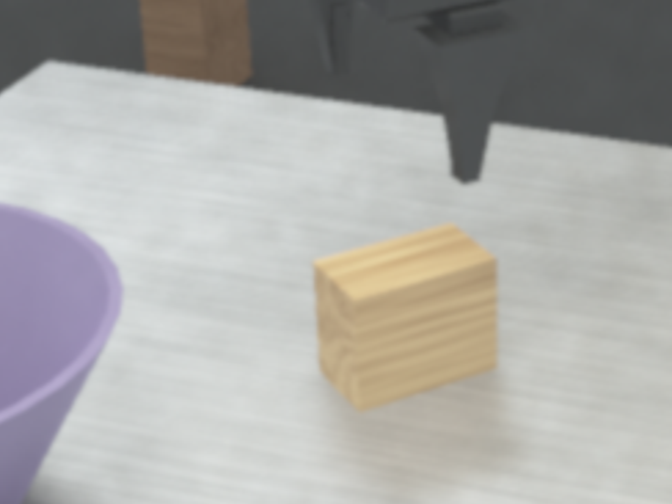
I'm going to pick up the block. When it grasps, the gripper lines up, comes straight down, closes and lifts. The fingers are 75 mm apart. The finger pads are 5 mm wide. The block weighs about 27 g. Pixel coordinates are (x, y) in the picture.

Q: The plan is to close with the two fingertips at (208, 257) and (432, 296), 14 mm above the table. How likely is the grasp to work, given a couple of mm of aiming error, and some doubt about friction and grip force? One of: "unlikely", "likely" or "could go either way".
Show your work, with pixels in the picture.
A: Way in: a finger hits the block at (433, 228).
Answer: unlikely
